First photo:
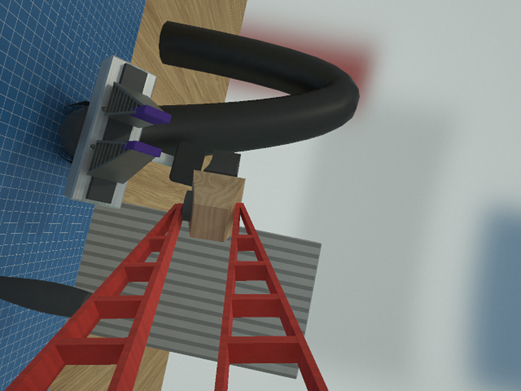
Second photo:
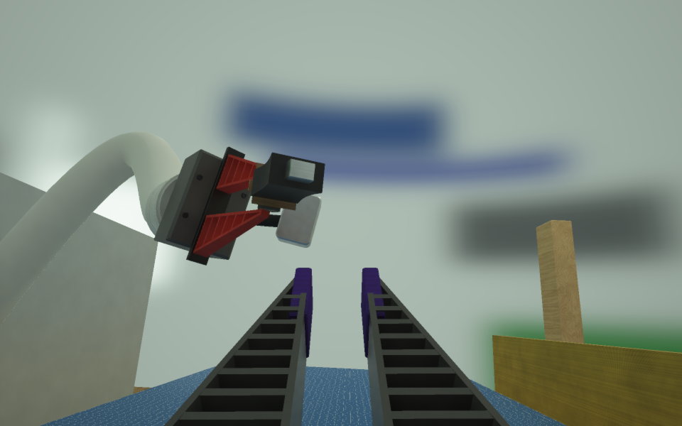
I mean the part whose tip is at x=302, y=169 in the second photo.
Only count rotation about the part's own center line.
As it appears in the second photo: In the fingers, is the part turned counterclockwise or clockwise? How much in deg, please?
counterclockwise, 11°

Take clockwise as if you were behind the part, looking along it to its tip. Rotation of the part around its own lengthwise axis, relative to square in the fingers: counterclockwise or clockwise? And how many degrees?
clockwise, 11°

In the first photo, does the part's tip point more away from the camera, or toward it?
away
